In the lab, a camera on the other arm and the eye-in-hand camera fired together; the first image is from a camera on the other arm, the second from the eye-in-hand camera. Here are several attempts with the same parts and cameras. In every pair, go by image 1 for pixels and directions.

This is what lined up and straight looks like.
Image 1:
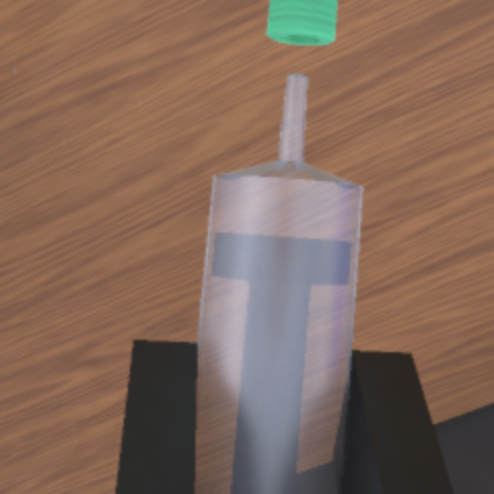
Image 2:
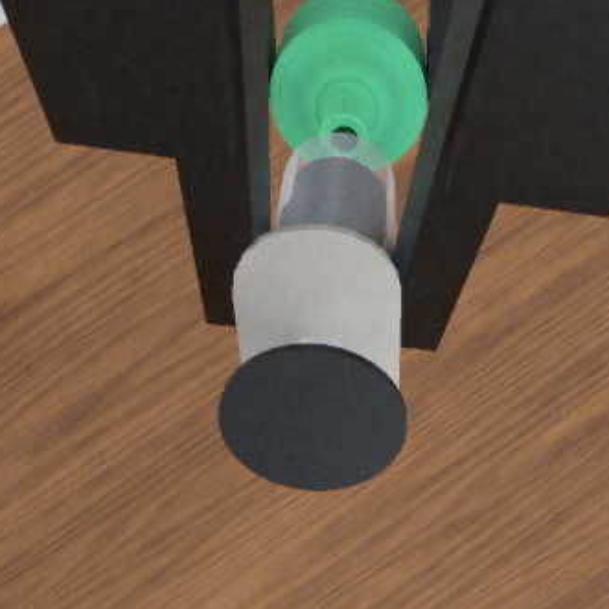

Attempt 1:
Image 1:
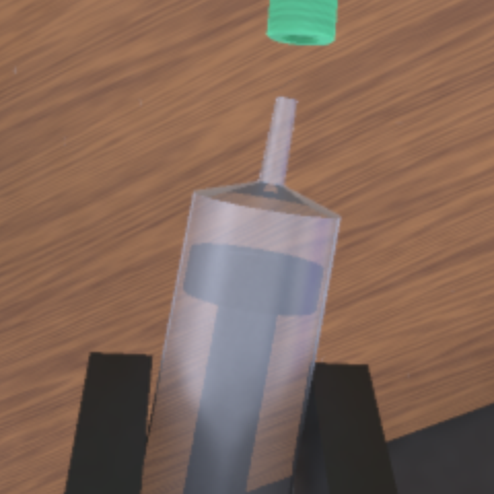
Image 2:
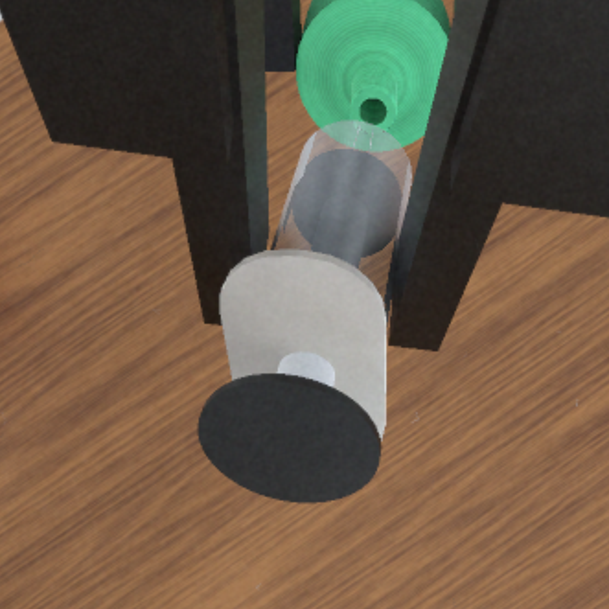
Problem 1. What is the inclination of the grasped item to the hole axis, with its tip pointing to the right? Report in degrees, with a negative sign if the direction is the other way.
6
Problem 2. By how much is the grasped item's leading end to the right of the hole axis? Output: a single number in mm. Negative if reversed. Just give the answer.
-1.2
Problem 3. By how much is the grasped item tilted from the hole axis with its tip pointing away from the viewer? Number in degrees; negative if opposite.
-6
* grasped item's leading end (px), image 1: (287, 98)
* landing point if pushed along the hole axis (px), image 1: (292, 38)

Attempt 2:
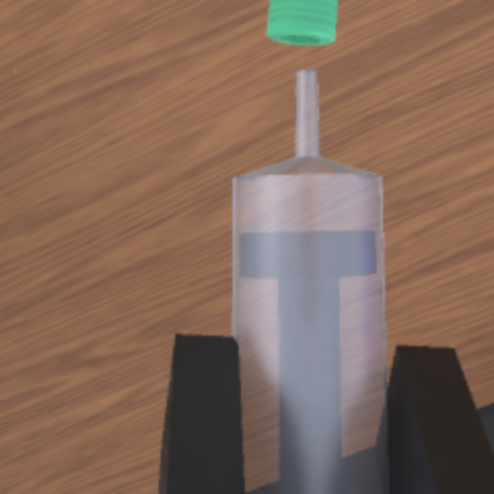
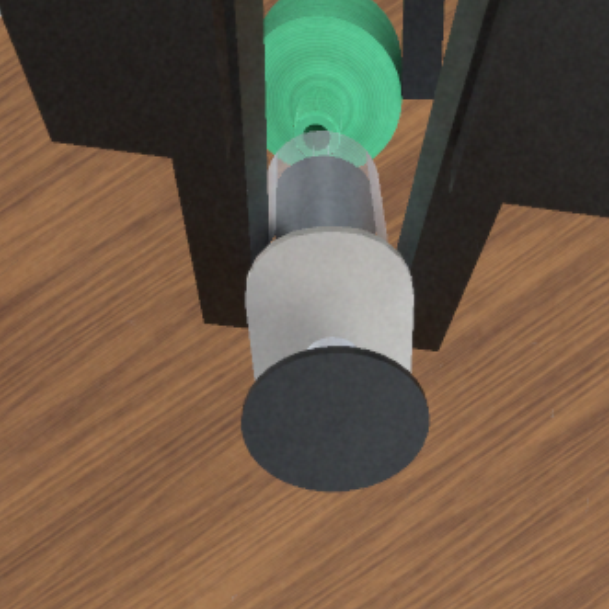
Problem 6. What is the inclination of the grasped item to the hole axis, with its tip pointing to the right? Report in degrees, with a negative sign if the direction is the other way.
-5
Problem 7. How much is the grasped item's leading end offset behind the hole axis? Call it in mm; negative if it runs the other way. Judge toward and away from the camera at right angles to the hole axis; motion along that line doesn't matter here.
0.2
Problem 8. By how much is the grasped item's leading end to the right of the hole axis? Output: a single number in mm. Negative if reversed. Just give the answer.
1.3
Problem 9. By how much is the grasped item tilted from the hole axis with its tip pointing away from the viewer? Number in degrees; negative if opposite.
-1
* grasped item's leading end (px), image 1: (306, 71)
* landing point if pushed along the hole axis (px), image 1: (309, 40)

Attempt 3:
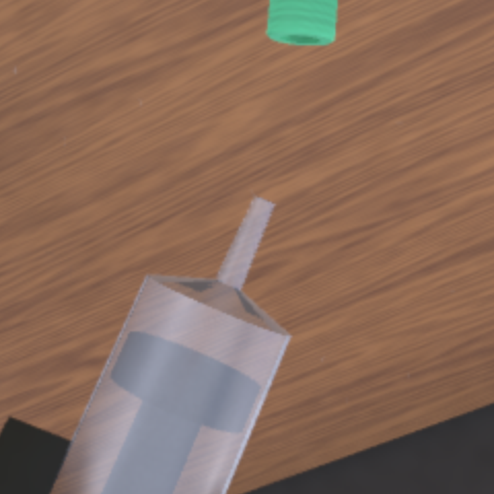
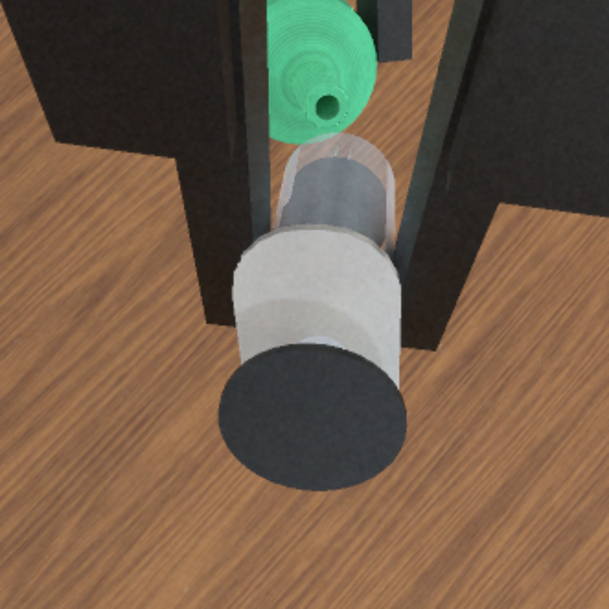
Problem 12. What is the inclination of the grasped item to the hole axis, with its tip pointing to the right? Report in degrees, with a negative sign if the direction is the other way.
19
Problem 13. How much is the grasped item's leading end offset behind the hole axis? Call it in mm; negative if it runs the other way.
-1.5
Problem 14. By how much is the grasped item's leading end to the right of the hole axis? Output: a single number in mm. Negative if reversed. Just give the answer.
-3.2
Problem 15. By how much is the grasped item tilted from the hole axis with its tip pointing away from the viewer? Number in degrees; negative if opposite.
1
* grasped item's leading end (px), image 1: (264, 200)
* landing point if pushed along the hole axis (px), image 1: (279, 35)

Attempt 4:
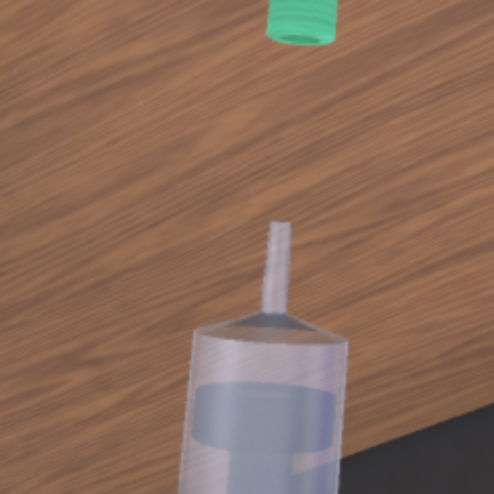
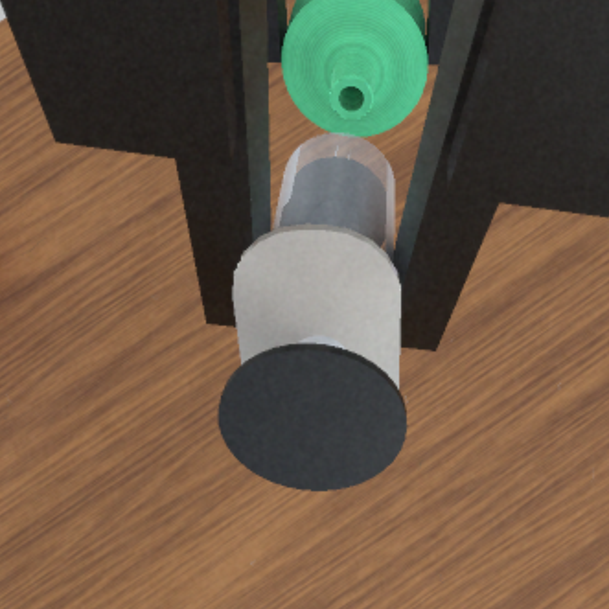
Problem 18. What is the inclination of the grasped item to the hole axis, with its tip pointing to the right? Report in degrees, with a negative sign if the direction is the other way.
0
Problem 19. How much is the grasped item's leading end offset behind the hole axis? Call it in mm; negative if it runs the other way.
-0.1
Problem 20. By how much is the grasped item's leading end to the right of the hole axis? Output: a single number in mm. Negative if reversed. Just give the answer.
-0.6
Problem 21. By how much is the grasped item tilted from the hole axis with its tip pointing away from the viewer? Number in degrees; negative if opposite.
0
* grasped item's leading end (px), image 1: (281, 222)
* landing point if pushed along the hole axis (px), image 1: (296, 39)
